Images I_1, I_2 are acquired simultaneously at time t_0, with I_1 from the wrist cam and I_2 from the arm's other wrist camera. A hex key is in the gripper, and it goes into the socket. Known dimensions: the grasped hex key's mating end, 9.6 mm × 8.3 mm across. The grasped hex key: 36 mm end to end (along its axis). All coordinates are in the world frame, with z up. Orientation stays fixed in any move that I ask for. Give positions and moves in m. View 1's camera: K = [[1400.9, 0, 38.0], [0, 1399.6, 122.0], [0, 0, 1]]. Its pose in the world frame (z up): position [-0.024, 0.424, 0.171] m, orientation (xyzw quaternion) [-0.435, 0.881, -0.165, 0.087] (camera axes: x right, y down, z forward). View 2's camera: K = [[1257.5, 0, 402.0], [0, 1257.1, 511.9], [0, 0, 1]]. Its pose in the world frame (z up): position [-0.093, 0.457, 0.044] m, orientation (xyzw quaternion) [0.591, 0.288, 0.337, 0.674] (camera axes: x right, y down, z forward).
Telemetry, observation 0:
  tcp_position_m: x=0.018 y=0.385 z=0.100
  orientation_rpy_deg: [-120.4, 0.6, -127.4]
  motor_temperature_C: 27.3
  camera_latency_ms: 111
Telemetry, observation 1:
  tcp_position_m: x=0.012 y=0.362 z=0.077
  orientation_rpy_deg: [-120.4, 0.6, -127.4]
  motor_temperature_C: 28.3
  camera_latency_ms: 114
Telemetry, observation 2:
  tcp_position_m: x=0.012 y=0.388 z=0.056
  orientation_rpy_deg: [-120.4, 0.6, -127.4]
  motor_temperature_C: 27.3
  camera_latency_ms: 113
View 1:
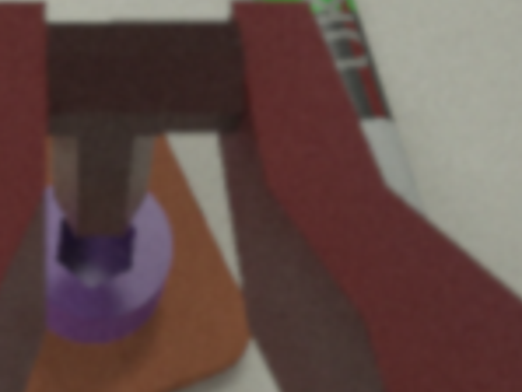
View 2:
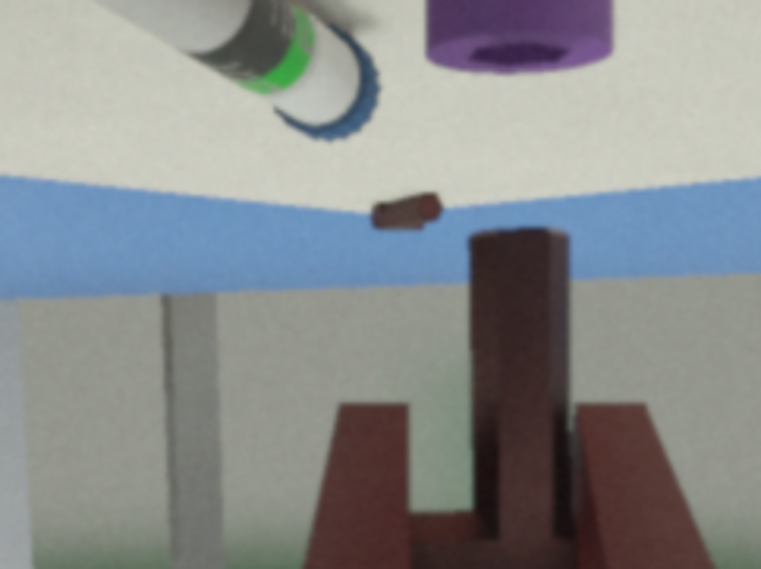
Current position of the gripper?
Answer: x=0.012 y=0.388 z=0.056

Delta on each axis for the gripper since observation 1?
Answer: x=0.000 y=0.026 z=-0.021

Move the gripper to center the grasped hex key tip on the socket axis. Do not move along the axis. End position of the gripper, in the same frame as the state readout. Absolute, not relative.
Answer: x=0.012 y=0.388 z=0.056
